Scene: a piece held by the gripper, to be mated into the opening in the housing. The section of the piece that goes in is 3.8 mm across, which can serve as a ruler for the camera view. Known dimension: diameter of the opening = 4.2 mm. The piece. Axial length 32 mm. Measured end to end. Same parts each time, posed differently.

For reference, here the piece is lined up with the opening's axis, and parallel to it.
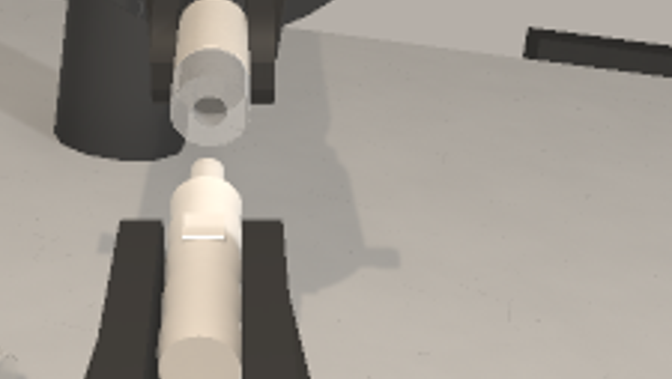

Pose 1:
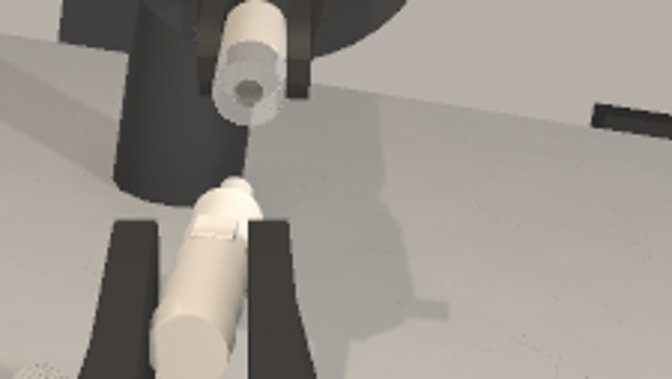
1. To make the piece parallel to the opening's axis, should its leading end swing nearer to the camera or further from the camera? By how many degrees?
nearer, 4 degrees

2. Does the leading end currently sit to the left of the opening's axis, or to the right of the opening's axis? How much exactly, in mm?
0.0 mm
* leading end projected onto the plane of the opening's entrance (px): (249, 83)

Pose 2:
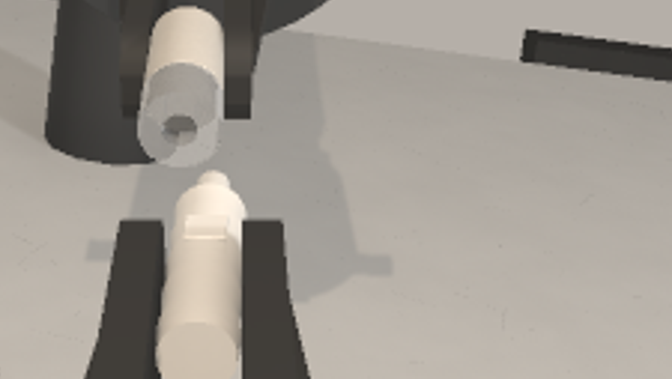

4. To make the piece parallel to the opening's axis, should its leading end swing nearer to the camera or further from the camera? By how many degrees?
nearer, 5 degrees

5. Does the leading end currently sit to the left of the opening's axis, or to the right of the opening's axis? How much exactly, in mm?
right, 4.2 mm
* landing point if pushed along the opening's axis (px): (214, 155)

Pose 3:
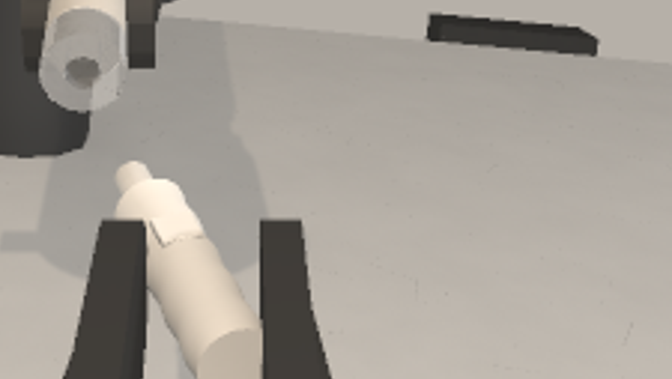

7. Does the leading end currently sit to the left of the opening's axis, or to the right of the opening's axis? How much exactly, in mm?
right, 5.8 mm
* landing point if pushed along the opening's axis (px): (130, 131)

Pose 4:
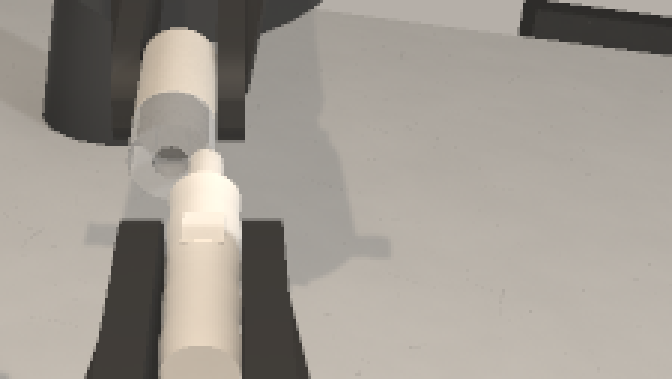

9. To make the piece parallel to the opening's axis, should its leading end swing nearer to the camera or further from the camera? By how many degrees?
further, 2 degrees

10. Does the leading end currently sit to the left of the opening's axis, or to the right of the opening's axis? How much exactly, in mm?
right, 4.0 mm
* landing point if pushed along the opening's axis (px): (206, 149)

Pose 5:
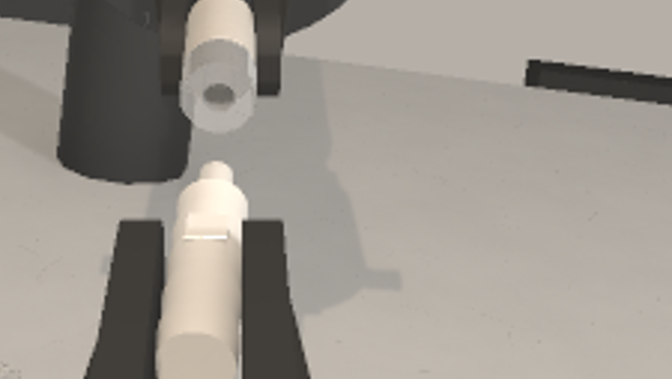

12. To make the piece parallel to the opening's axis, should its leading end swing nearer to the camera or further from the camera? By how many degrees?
0 degrees

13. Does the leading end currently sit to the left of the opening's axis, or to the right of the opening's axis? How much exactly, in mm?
0.0 mm
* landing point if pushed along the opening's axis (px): (218, 98)

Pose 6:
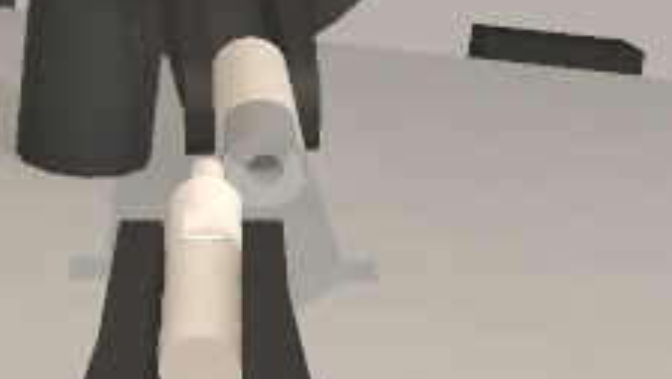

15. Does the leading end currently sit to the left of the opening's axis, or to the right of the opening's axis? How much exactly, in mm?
left, 6.4 mm
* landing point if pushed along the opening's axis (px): (207, 170)

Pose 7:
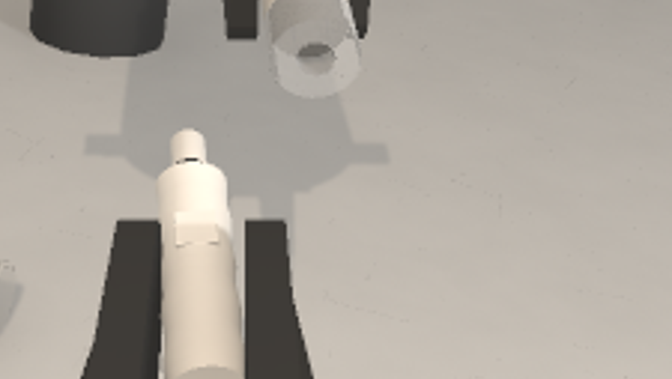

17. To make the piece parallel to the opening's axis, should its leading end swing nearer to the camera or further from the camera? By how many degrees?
further, 7 degrees

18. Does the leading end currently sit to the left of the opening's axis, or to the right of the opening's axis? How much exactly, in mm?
left, 14.8 mm
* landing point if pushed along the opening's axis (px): (187, 137)
